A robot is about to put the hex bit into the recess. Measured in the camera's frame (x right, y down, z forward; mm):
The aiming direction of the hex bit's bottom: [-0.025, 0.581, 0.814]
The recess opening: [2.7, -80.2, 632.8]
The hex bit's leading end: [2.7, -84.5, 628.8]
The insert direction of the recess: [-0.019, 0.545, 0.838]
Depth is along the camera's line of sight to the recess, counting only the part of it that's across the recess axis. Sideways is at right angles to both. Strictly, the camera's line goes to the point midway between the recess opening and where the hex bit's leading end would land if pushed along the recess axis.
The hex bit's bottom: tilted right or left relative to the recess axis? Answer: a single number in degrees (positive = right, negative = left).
0

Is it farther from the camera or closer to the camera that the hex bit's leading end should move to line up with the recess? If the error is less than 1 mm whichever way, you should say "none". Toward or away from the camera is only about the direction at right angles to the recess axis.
closer

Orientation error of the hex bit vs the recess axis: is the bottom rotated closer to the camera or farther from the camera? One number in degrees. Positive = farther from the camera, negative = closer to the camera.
-2

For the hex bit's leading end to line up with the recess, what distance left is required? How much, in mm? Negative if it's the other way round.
-0.1
